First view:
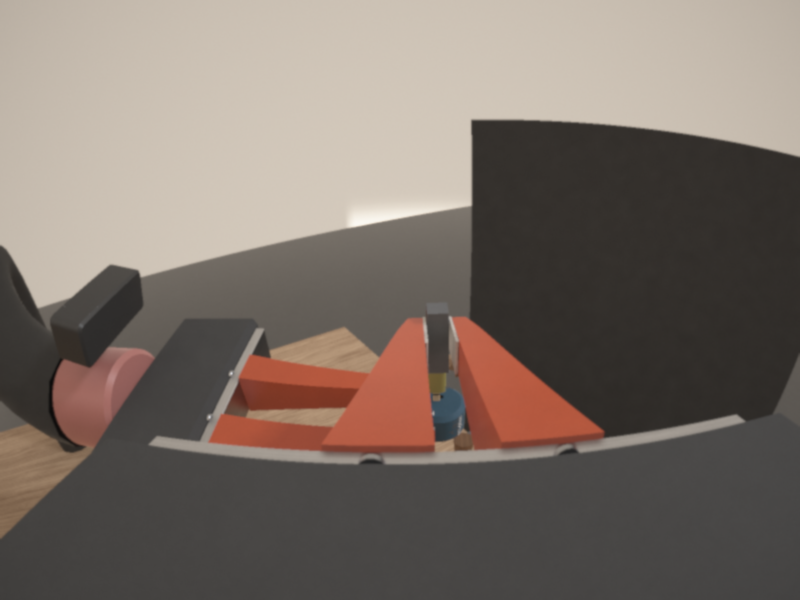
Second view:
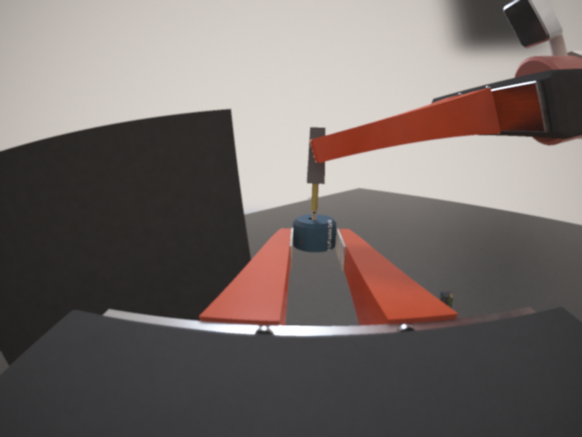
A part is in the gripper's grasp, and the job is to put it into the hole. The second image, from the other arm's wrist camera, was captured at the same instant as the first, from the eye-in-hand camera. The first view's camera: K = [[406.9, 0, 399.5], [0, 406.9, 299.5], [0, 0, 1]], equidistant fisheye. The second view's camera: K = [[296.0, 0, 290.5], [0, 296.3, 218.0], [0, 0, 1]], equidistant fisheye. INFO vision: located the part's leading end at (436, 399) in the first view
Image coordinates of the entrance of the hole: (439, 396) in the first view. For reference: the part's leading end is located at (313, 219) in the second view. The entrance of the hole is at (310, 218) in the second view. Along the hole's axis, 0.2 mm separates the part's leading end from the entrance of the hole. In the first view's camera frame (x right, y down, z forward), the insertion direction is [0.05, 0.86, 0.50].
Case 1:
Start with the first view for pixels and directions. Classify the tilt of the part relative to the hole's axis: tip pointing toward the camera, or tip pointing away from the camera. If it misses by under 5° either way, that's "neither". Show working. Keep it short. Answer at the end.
If it were straight, the part would be seen about 46° from end-on
It's seen about 44° from end-on
Its rear end leans 46 - 44 = 2° toward the camera, so its tip points away from the camera
=> neither
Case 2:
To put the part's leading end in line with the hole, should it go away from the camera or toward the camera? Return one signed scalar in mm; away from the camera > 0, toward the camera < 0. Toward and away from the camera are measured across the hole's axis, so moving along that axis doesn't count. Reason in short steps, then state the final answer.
The first view: tip at (436, 399), hole at (439, 396)
The second view: tip at (313, 219), hole at (310, 218)
Let g be the gap along the axis, d the offset away from the first view's camera, and s the offset to the right in the first view
s ≈ -1.5 mm
In the first view it looks -1.3 mm out along the axis: 0.72 g + 0.7 d = -1.3
In the second view it looks 2.0 mm across the axis (right is positive): -1.0 d + 0.02 s = 2.0
Solving: g = 0.2 mm, d = -2.0 mm
=> 2.0
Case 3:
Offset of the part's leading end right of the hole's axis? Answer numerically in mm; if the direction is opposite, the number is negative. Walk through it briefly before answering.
Tip at (436, 399), hole at (439, 396)
Gap along the axis ≈ 0.2 mm
Pushed straight in, it lands at (436, 399)
Its miss has a component of 3.1 px left
Scale that way ≈ 2.06 px/mm
Offset = 3.1 / 2.06 = 1.5 mm
=> -1.5
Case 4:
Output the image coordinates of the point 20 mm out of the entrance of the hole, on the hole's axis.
(440, 365)
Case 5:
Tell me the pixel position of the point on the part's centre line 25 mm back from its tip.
(436, 360)
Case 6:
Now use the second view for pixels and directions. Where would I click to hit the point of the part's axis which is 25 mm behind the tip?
(315, 176)
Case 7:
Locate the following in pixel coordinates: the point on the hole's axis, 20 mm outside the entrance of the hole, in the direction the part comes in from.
(311, 185)
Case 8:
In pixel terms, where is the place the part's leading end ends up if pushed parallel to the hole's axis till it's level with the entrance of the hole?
(313, 219)
